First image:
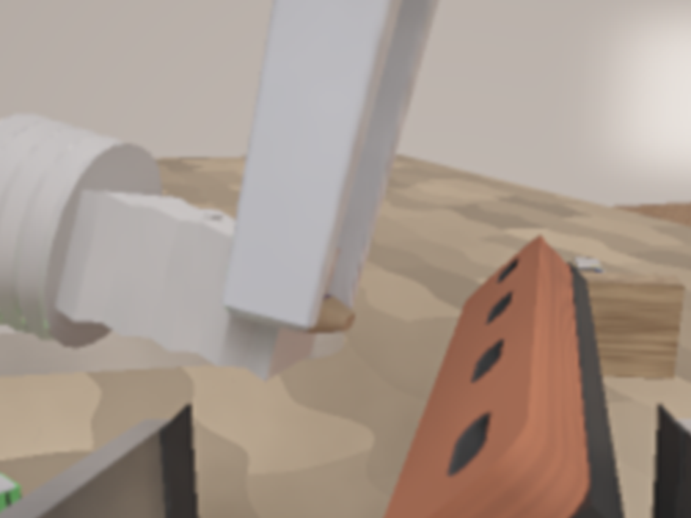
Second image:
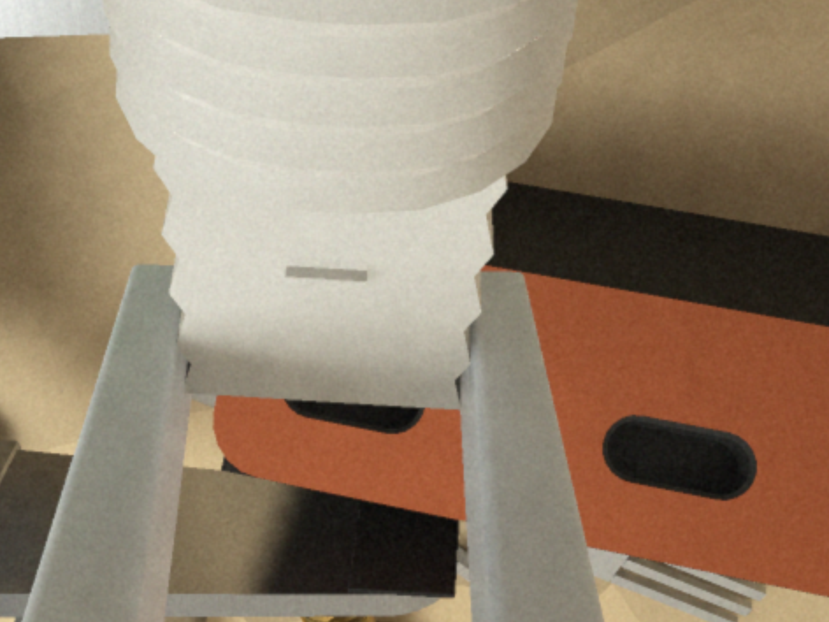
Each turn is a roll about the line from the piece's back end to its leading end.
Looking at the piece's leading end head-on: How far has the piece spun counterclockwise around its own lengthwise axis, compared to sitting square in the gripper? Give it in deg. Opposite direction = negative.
+2
